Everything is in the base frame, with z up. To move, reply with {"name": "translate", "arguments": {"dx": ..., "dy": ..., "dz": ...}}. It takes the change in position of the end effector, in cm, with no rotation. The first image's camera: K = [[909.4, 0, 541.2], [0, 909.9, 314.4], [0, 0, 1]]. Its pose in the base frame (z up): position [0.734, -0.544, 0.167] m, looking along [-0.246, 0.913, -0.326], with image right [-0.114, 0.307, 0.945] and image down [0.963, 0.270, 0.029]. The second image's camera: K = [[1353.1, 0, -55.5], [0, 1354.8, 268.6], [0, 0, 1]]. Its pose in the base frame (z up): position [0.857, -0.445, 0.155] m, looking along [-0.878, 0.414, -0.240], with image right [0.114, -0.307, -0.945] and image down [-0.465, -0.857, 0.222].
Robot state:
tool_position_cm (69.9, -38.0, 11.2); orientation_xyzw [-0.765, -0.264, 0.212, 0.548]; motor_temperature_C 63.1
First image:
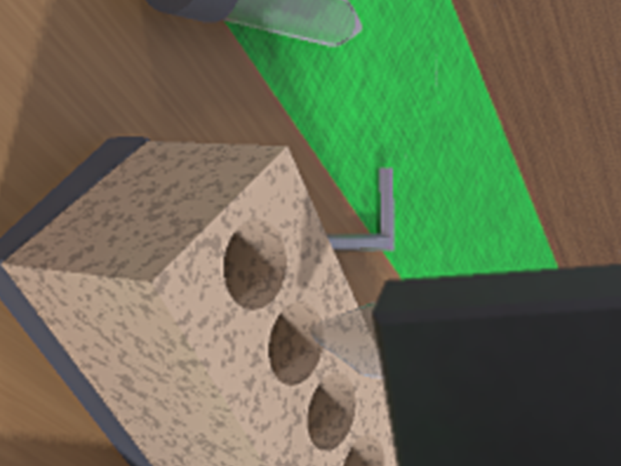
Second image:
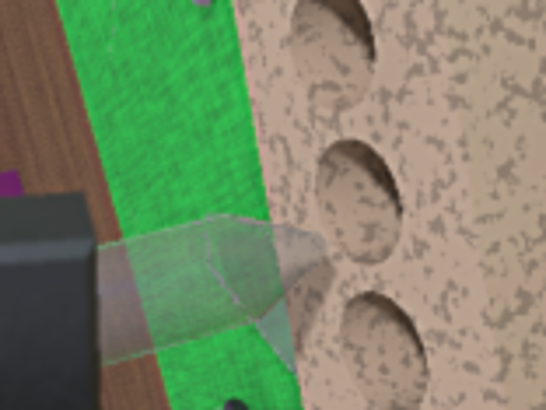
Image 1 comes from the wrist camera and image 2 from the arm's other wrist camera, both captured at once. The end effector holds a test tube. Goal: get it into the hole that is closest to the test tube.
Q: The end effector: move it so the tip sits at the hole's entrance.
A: {"name": "translate", "arguments": {"dx": 0.2, "dy": 0.5, "dz": -0.8}}
